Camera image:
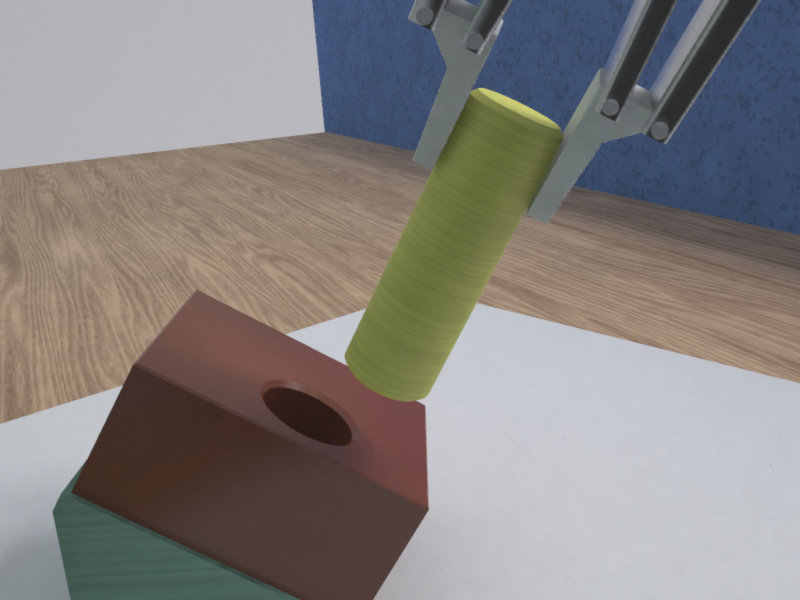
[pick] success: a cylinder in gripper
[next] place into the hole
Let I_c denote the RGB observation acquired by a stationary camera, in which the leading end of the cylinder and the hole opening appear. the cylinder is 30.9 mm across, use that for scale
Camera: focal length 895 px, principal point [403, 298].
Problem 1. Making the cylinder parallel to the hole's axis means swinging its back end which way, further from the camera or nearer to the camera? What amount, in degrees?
further, 5 deg
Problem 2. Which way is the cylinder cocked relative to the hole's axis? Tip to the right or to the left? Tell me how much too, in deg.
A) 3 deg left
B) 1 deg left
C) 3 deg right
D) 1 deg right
C
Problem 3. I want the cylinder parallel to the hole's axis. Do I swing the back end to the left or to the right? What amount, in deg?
right, 3 deg
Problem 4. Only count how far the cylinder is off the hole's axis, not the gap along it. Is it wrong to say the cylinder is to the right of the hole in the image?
No
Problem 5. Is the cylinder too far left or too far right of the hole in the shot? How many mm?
Right, 16 mm
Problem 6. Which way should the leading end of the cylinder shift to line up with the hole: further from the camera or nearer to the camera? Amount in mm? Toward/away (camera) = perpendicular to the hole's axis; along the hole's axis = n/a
further, 9 mm
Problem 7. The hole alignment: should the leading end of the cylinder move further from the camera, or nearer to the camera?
further
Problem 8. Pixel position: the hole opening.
[310, 411]
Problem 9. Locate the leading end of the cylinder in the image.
[385, 376]
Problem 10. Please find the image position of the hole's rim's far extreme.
[321, 395]
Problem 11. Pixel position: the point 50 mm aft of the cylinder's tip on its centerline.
[450, 246]
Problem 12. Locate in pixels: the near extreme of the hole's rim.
[299, 429]
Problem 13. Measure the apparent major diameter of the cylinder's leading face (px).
81 px
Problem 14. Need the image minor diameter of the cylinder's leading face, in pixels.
35 px
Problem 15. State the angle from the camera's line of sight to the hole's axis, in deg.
66 deg
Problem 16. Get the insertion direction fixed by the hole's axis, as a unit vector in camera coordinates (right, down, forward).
[-0.48, 0.84, 0.26]
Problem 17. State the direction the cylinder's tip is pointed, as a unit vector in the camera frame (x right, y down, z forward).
[-0.41, 0.84, 0.35]
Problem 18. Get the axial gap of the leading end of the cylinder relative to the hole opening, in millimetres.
28 mm
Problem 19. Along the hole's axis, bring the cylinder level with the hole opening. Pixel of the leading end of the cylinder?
[346, 444]
